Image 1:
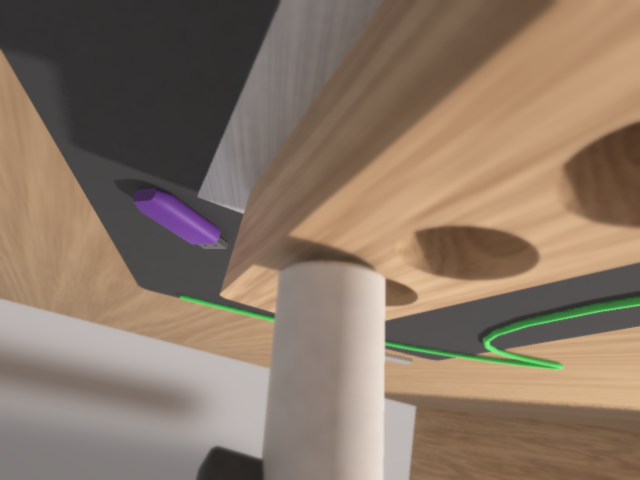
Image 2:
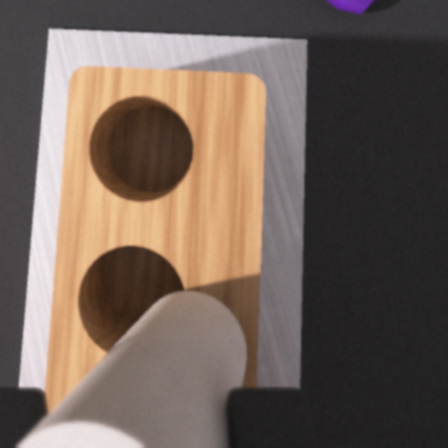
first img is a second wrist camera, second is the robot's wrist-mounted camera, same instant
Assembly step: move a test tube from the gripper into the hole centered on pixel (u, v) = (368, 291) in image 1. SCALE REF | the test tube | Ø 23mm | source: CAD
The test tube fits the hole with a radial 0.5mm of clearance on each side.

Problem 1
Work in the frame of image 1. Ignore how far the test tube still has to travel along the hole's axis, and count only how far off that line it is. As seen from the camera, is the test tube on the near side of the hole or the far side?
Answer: near

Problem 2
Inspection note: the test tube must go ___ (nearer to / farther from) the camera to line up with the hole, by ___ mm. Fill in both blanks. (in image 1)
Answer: Farther from, 13 mm

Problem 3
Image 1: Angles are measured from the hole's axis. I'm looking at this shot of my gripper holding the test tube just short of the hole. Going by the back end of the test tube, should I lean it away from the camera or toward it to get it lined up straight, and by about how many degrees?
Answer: Toward the camera, 4.8°

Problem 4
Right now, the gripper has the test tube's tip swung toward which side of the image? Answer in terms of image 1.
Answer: Left

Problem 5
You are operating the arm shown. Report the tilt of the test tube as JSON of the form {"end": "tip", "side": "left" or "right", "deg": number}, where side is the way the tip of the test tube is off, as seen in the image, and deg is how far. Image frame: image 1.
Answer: {"end": "tip", "side": "left", "deg": 7.5}

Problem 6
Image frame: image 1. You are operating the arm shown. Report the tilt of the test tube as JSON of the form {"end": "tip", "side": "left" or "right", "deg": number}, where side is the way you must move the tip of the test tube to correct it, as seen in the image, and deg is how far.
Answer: {"end": "tip", "side": "right", "deg": 7.5}

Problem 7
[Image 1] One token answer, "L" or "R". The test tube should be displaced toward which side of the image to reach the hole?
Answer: R

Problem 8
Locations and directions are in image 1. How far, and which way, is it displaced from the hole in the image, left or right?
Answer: 9 mm left

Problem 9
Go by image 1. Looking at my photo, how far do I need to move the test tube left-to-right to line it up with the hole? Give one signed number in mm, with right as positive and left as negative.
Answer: +9 mm
